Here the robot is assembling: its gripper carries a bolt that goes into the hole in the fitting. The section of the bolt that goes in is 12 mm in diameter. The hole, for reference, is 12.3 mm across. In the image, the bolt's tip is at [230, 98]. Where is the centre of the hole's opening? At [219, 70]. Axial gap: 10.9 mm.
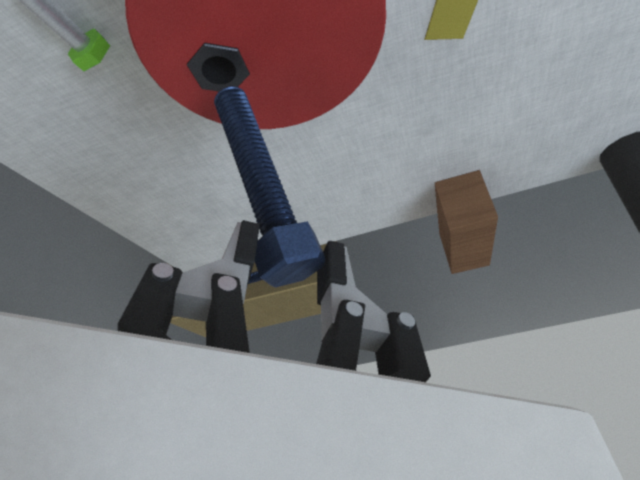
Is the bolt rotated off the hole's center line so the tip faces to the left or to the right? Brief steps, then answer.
Tip at [230, 98]
50 mm back along its center line: [274, 215]
If it were straight, that would be at [235, 217]
The difference has a component of 39.6 px to the right
At about 3.3 px/mm, that's 39.6 / 3.3 = 12.0 mm
Its back end leans asin(12.0 / 50) = 14° that way, so its tip points to the left
So: left
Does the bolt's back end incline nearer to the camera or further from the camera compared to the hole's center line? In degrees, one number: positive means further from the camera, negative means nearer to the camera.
2
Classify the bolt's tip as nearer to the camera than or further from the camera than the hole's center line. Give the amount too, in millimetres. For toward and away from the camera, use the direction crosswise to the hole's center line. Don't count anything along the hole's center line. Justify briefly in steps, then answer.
Tip at [230, 98], hole at [219, 70]
Gap along the axis ≈ 10.9 mm
Pushed straight in, it lands at [229, 77]
Its miss has a component of 6.0 px further from the camera
Scale that way ≈ 2.29 px/mm
Offset = 6.0 / 2.29 = 2.6 mm
So: further, 2.6 mm
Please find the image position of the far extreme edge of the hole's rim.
[219, 84]
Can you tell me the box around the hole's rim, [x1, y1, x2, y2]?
[201, 56, 236, 84]
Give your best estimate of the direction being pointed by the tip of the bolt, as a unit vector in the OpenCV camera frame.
[-0.36, -0.86, 0.37]
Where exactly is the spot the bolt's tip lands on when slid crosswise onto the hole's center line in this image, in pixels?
[219, 92]
